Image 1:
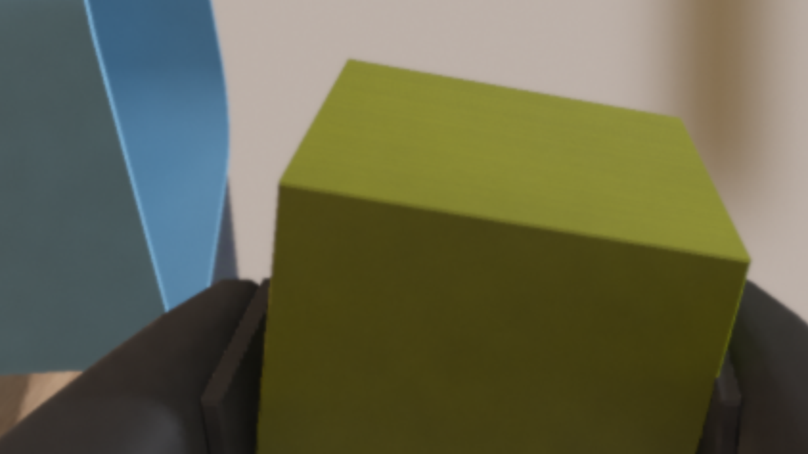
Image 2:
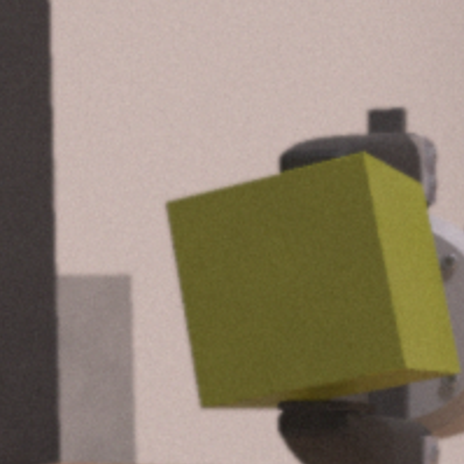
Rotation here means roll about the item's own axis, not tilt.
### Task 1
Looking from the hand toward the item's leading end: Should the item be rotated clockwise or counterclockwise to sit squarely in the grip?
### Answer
Counterclockwise
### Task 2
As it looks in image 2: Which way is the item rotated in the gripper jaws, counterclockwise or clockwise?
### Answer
Counterclockwise
